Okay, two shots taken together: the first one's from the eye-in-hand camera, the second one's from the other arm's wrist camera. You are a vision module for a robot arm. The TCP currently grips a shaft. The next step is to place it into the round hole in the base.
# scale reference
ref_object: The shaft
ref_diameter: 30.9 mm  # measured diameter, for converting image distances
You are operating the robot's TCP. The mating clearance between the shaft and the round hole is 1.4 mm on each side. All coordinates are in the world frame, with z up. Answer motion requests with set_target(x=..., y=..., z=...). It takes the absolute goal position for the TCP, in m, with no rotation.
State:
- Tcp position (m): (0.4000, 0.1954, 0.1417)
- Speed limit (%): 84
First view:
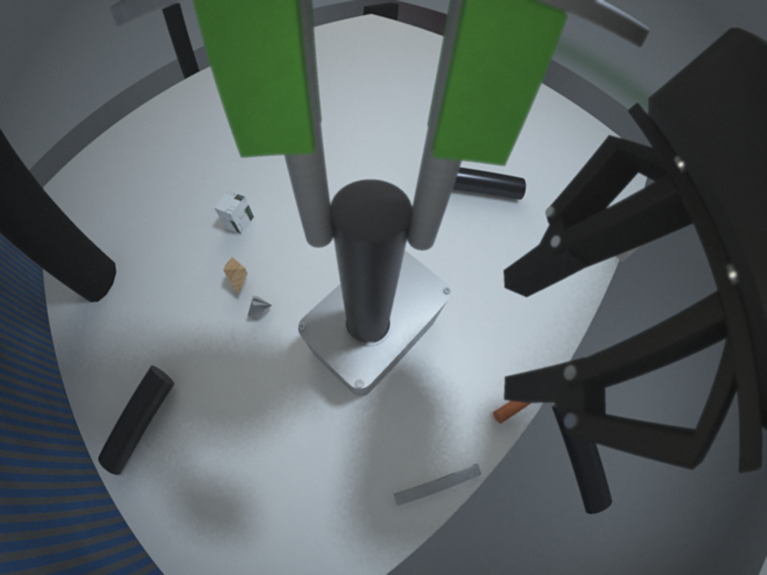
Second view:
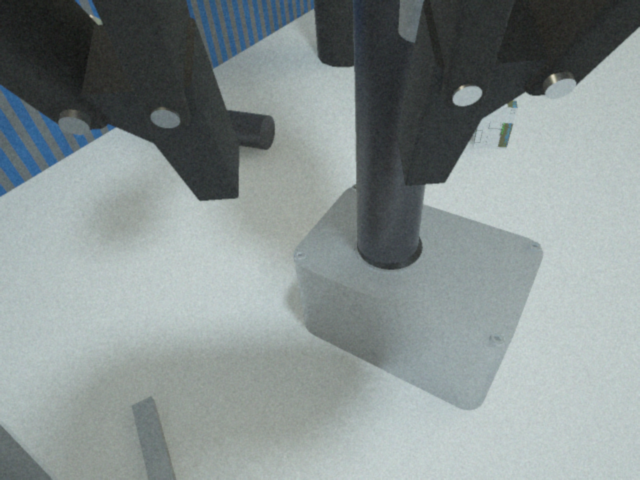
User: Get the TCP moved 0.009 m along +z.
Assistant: set_target(x=0.4000, y=0.1954, z=0.1507)
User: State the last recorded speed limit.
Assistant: 84%
